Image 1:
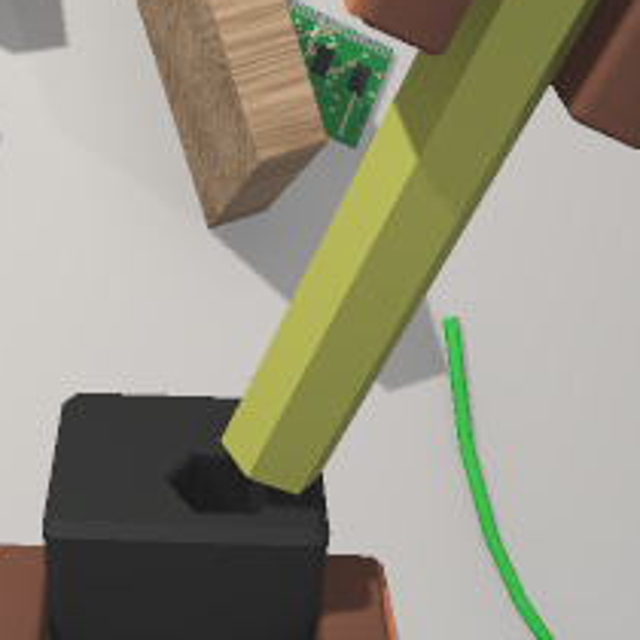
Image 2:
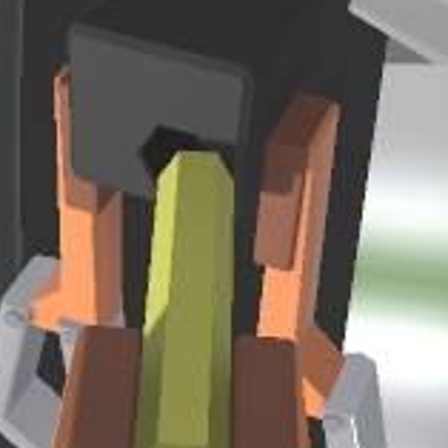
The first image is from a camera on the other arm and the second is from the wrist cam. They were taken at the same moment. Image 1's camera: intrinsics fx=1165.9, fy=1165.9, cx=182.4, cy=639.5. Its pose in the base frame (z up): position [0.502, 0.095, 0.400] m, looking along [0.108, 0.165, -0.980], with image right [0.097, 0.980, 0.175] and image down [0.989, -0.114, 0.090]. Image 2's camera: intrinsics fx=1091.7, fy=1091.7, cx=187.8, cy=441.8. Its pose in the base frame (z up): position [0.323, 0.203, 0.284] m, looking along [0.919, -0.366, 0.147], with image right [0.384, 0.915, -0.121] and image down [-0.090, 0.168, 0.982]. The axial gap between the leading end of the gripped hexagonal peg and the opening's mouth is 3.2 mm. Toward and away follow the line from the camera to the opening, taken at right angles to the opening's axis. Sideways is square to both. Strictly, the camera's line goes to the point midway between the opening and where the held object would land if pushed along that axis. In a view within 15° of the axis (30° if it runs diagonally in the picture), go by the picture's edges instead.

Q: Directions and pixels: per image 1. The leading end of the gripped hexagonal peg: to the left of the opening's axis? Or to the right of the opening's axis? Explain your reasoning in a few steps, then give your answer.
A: Tip at (270, 458), opening at (226, 480)
Gap along the axis ≈ 3.2 mm
Pushed straight in, it lands at (268, 481)
Its miss has a component of 42.2 px to the right
Scale that way ≈ 8.47 px/mm
Offset = 42.2 / 8.47 = 5.0 mm
Final answer: Right

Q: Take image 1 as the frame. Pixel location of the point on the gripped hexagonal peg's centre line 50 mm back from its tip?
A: (507, 25)

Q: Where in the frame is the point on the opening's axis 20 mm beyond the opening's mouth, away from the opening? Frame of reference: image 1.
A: (236, 325)

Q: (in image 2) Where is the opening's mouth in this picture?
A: (176, 163)

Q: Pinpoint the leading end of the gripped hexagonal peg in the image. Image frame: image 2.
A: (196, 179)

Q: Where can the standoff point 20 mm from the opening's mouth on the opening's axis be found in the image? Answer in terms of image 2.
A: (128, 226)

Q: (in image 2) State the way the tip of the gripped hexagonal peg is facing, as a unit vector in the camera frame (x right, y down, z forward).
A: [0.04, -0.74, 0.67]

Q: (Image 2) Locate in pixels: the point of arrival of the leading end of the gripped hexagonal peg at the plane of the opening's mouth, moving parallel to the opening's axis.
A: (203, 170)
